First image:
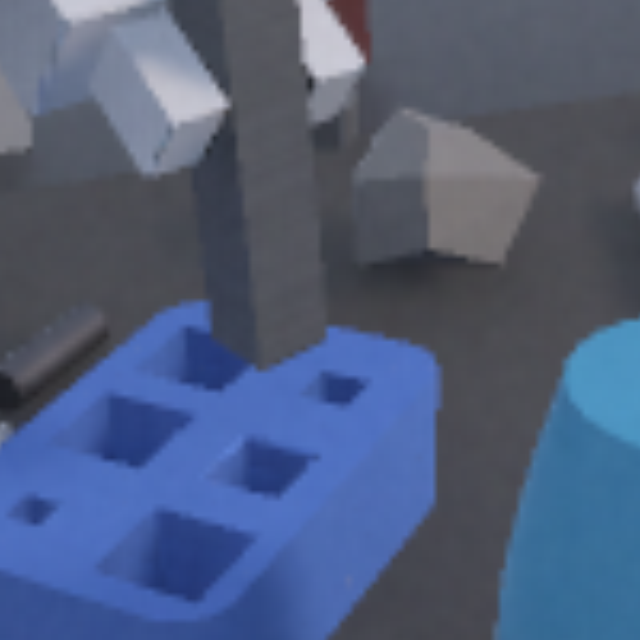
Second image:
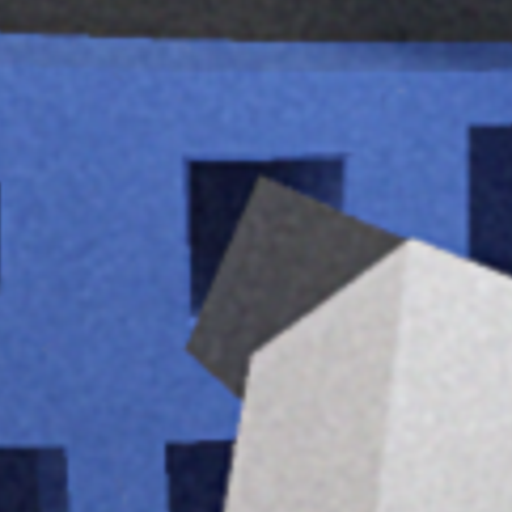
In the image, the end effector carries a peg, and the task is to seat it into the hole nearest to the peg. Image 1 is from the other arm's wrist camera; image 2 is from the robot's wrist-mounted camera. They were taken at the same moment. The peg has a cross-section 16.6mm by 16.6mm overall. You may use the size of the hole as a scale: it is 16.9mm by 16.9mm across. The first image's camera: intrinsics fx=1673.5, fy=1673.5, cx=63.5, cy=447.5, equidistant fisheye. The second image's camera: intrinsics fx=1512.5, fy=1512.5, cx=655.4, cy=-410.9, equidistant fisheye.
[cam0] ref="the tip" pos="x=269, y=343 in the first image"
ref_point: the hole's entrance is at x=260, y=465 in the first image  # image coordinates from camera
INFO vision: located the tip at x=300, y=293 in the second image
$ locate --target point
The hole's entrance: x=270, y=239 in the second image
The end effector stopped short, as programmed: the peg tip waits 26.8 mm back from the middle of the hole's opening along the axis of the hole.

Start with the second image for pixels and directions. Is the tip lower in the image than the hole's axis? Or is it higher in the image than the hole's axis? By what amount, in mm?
1.1 mm higher

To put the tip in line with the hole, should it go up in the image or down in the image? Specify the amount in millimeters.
1.1 mm down

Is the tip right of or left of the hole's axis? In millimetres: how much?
4.4 mm left

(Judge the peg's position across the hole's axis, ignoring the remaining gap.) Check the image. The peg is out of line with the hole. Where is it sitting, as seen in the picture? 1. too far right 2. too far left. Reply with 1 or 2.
2

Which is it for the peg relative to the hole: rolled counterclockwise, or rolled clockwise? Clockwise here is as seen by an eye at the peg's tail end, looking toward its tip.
clockwise
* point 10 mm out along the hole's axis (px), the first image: x=258, y=424
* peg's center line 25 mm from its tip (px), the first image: x=258, y=235
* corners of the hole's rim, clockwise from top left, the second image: x=190, y=161, x=347, y=159, x=347, y=311, x=192, y=318
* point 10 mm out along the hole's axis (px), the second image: x=296, y=260
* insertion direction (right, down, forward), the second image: [-0.49, 0.18, 0.85]
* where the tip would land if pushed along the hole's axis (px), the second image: x=228, y=230
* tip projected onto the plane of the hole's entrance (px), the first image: x=275, y=456
